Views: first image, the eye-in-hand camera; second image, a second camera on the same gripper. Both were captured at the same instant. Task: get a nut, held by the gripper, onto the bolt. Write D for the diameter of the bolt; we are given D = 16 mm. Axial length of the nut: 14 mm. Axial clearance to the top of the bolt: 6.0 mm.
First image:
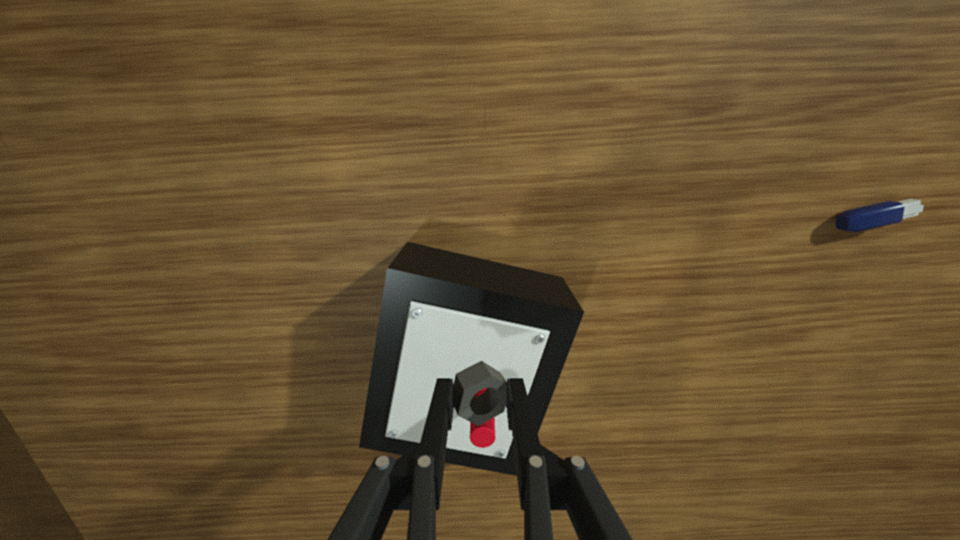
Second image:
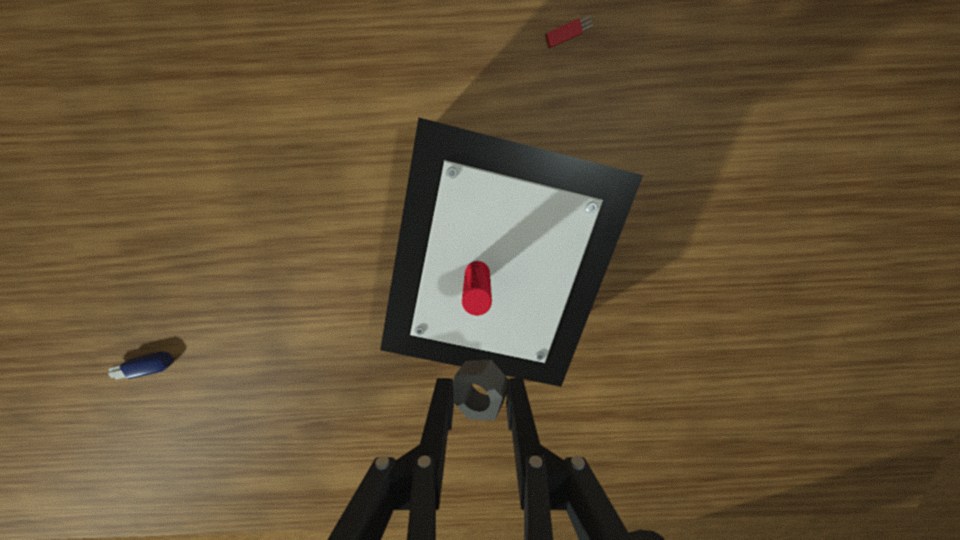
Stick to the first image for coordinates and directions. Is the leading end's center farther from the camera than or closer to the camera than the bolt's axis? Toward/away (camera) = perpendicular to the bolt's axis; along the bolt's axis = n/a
Closer
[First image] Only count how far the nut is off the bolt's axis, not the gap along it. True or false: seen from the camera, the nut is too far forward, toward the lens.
True
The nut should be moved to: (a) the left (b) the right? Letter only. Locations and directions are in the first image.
b
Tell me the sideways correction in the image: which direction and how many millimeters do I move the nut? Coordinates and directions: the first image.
Right, 4 mm
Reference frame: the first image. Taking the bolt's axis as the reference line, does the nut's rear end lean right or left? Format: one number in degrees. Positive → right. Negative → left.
21
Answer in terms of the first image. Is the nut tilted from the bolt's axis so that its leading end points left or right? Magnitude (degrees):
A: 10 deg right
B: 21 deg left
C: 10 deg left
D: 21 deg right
B
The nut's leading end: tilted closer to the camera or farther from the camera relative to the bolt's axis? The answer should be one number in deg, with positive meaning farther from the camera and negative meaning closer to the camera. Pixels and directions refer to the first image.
-1
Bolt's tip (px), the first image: (482, 438)
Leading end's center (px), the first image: (475, 384)
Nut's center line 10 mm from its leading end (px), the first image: (482, 396)
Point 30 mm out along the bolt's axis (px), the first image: (483, 485)
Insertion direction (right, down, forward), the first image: [0.00, -0.34, 0.94]
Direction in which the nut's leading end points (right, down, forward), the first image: [-0.37, -0.33, 0.87]
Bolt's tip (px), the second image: (476, 302)
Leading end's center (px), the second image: (484, 381)
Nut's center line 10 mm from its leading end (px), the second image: (477, 393)
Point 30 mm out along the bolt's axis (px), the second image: (476, 333)
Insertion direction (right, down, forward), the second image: [0.00, -0.34, 0.94]
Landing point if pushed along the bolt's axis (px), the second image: (484, 374)
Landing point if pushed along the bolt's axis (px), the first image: (475, 377)
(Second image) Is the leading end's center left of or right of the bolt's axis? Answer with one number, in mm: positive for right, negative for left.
4
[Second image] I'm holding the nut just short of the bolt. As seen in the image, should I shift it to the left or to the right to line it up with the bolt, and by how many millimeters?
To the left, 4 mm
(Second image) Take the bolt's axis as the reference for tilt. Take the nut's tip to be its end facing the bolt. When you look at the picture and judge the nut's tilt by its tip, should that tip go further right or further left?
The tip should go further left.
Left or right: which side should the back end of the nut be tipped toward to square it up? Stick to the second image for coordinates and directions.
Right
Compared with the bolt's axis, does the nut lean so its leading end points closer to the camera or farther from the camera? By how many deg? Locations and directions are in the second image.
1 deg farther
